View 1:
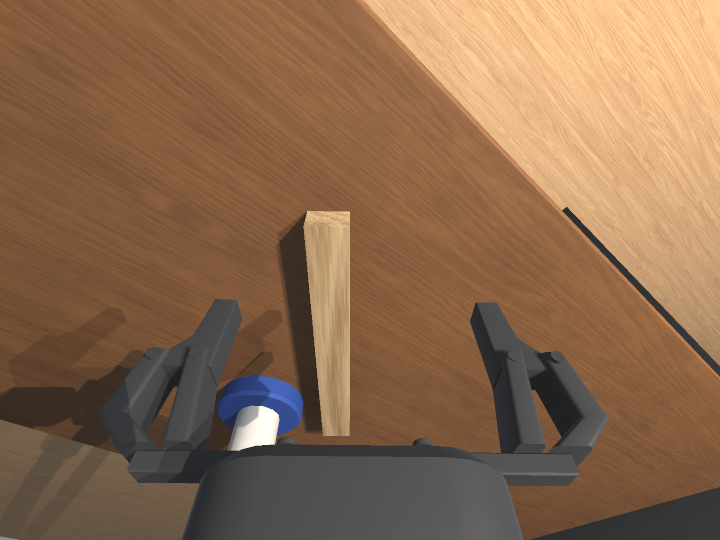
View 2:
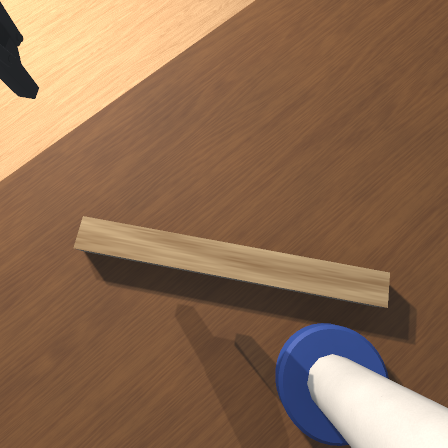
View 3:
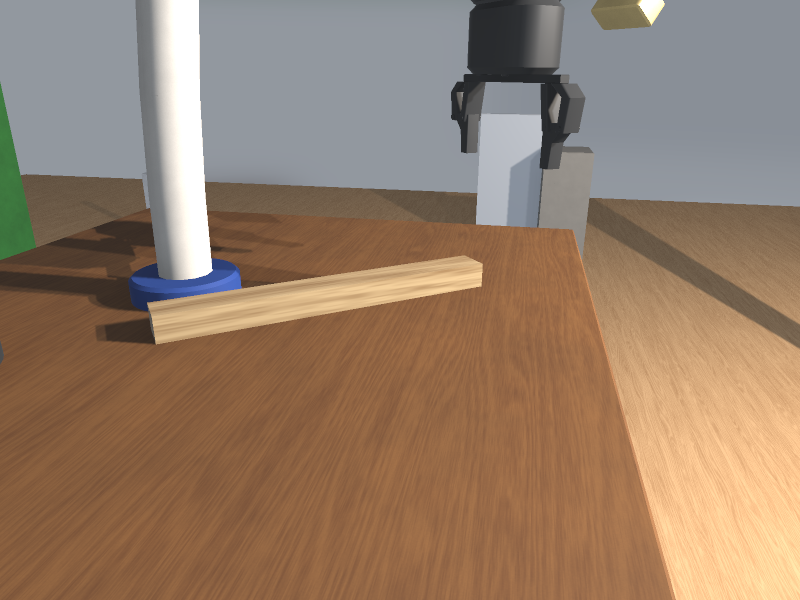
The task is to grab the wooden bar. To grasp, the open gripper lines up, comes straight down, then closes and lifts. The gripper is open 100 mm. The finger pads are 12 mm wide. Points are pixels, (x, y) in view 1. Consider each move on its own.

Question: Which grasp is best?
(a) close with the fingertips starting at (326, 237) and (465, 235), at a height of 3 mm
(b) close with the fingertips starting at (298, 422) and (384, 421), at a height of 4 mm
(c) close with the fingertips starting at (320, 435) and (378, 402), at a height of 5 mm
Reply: (b)

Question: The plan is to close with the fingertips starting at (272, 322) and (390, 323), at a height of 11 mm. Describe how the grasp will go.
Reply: It's held firmly, and lifts cleanly.

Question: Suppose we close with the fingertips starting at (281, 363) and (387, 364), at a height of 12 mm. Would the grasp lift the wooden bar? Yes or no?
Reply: Yes

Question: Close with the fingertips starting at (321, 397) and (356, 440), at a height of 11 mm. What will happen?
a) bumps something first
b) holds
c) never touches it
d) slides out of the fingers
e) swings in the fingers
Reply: a

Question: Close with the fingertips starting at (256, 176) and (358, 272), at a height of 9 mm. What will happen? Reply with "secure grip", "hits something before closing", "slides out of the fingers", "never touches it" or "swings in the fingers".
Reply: slides out of the fingers

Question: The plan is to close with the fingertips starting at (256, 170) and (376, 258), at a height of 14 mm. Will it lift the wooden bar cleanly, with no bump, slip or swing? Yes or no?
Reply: No

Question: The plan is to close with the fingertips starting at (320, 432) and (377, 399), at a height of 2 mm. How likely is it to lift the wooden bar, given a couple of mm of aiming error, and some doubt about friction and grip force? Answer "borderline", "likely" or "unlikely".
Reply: unlikely

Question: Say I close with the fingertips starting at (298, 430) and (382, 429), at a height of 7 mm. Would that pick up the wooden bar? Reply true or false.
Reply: false
